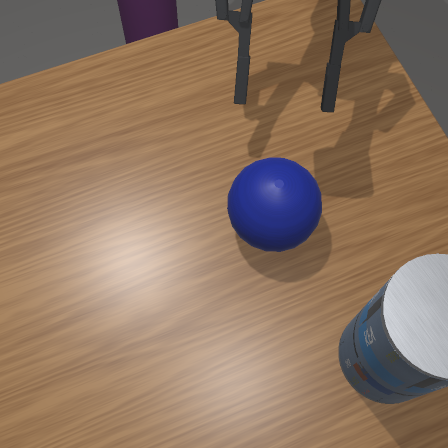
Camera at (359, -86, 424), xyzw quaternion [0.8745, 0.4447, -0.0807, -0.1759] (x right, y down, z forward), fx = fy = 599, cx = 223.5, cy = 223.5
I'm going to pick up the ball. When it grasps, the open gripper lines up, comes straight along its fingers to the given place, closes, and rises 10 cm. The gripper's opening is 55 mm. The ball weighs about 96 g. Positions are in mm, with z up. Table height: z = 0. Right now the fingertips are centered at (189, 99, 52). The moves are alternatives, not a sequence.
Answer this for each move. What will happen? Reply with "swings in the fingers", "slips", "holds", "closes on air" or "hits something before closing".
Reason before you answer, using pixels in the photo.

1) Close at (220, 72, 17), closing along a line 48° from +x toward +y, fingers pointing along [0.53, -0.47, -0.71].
Open fingertips: (239, 174) and (312, 181)
Their height above the table: 17 mm
Way in: clear.
The fingers overlap it by 9 mm from their tips.
They meet a corner or a slope.
That's too steep for friction to hold.
Answer: slips

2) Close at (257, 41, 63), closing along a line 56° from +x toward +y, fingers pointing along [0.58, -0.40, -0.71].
Open fingertips: (239, 213) and (322, 211)
Their height above the table: 63 mm
Way in: clear.
The fingers overlap it by 10 mm from their tips.
They meet a corner or a slope.
That's too steep for friction to hold.
Answer: slips
